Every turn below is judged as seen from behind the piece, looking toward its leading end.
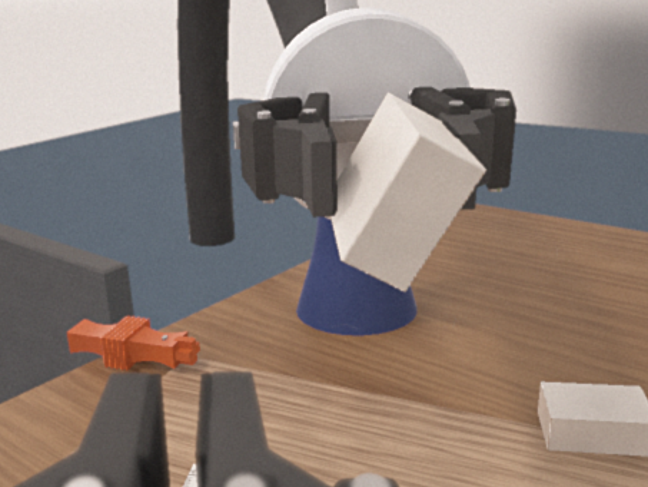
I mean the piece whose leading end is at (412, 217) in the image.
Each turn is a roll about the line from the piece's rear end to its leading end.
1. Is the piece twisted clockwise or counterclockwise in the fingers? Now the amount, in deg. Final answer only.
Counterclockwise, 30°

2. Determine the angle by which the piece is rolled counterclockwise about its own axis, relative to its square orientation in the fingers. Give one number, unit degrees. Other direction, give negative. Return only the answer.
+30
